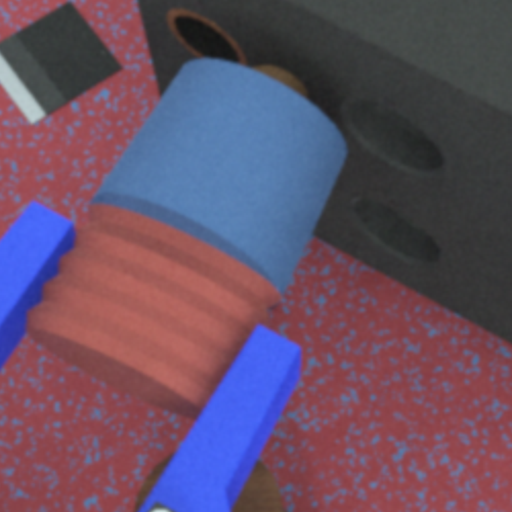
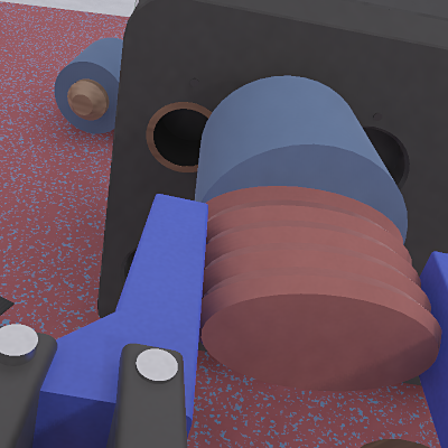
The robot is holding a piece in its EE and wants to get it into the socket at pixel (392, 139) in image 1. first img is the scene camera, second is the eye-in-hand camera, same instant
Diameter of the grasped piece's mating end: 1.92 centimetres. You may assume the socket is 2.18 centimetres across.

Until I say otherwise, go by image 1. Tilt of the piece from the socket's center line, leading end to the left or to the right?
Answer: left

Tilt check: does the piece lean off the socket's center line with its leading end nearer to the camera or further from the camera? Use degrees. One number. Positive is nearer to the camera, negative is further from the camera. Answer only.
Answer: 0

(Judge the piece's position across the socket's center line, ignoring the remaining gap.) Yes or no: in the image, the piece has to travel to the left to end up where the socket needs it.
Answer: No

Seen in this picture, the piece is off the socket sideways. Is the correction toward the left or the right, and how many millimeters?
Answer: Toward the right, 24 mm
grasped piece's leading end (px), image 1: [282, 80]
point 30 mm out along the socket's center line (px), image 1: [309, 260]
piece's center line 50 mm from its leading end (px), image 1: [157, 302]
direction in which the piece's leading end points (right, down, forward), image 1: [0.42, -0.80, 0.43]
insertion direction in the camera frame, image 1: [0.50, -0.74, 0.44]
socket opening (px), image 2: [360, 169]
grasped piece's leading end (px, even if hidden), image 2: [276, 131]
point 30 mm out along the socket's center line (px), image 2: [379, 242]
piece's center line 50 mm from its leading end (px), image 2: [307, 277]
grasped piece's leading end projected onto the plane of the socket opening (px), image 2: [276, 125]
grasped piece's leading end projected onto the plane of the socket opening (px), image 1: [291, 67]
